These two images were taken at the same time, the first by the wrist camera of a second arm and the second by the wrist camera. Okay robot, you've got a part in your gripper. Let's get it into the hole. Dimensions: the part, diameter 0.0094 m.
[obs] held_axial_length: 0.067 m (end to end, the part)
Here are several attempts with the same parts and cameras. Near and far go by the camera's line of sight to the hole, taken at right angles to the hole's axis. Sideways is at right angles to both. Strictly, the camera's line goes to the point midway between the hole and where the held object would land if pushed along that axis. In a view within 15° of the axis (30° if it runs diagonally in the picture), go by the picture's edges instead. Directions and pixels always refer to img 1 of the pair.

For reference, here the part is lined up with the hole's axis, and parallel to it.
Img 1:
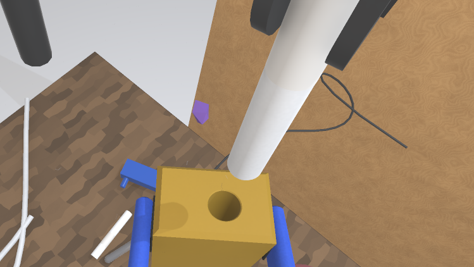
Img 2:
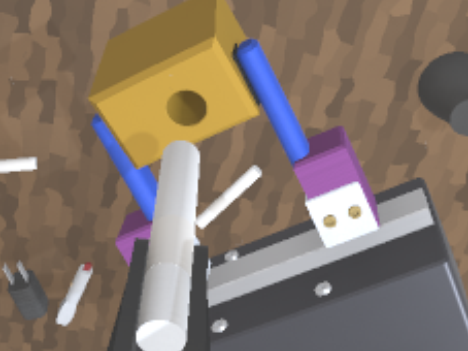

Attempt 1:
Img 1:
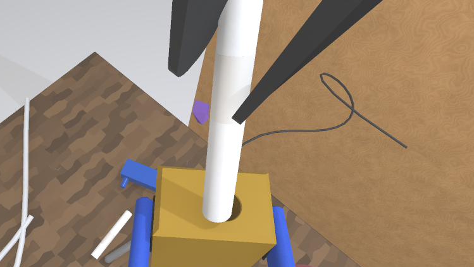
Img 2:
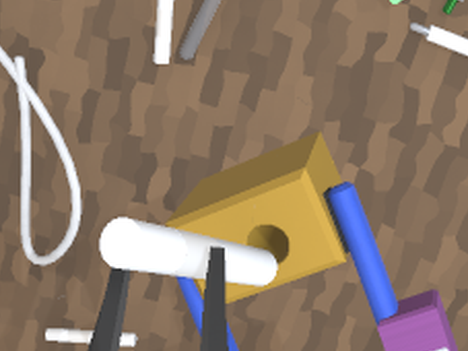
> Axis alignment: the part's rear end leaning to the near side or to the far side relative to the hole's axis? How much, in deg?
24.6° to the far side
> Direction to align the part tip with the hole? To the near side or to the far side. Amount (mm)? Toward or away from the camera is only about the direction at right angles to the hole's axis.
5.3 mm to the far side

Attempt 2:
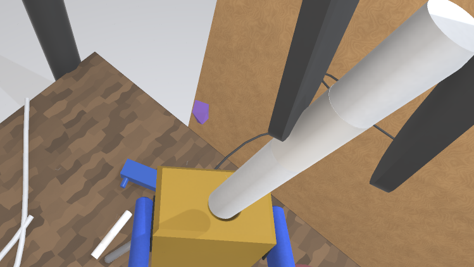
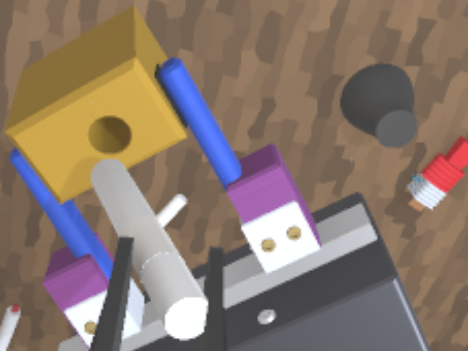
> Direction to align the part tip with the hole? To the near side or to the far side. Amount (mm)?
5.6 mm to the far side

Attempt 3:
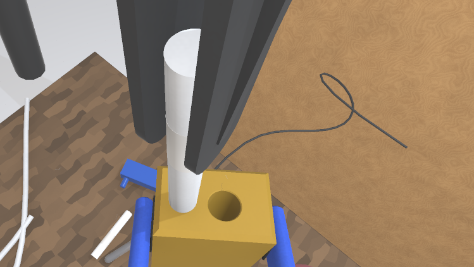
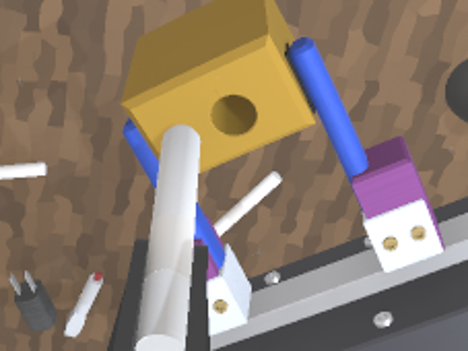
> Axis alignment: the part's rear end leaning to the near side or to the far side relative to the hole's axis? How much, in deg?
6.8° to the near side

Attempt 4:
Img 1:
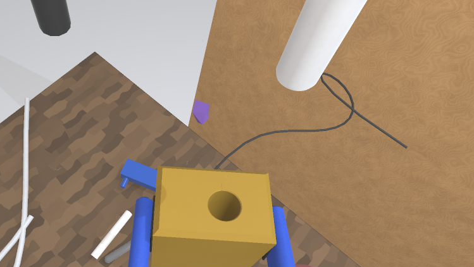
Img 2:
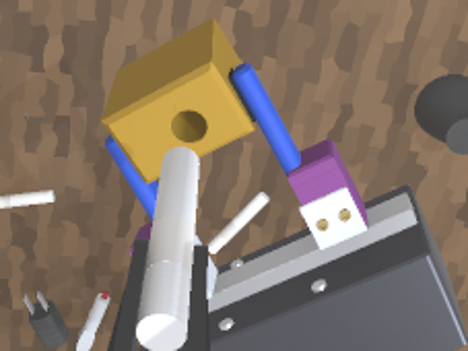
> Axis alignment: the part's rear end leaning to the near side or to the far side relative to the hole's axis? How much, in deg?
0.0°
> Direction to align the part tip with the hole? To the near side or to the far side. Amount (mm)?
13.0 mm to the near side

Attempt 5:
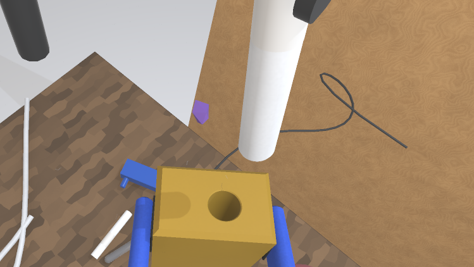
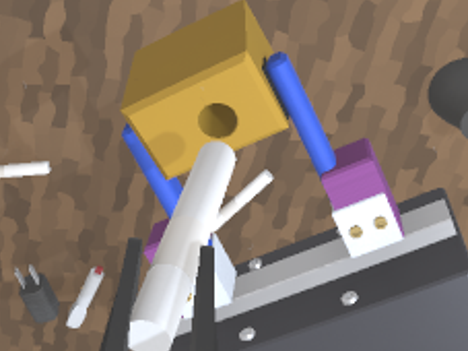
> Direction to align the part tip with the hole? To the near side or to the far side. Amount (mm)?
5.1 mm to the near side
